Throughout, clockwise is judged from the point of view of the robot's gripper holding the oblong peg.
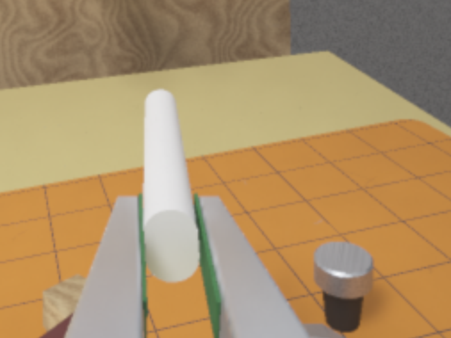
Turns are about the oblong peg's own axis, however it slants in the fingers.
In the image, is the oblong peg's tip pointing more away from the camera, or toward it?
away
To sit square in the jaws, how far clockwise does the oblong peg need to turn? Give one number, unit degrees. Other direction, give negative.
5
